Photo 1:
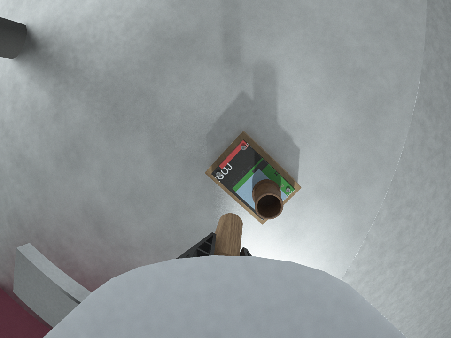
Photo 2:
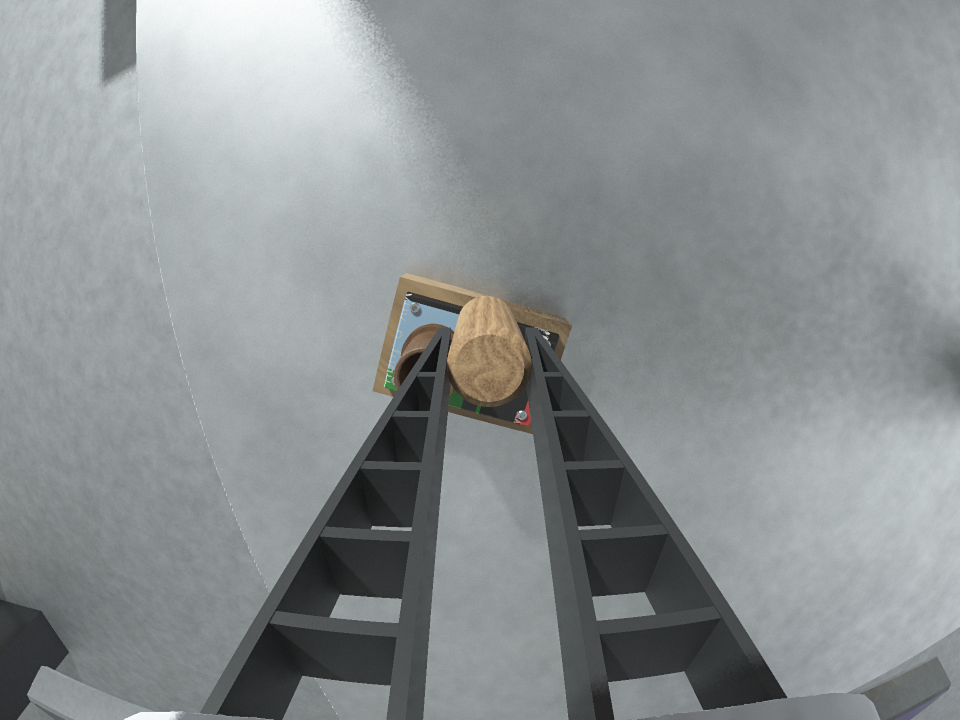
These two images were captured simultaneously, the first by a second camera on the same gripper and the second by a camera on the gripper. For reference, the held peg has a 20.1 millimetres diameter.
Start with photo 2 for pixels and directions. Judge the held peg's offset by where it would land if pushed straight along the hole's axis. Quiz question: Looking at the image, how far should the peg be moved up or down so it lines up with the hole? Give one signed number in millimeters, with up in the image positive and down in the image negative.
-24.1 mm
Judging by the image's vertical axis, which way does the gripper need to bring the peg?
Down
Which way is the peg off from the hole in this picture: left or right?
right
